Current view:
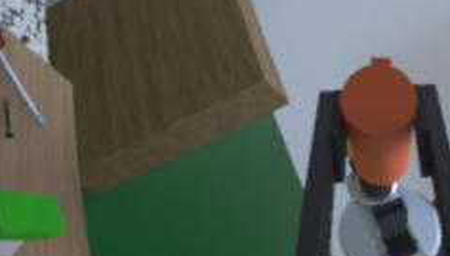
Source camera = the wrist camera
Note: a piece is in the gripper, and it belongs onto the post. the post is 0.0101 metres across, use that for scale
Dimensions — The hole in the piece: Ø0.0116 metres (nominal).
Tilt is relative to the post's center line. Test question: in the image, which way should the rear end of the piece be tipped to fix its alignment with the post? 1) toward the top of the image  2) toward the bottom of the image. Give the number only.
2

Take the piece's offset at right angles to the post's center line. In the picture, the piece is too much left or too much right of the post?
Too much right

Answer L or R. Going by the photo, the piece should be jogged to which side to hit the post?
L

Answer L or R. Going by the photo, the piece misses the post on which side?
R
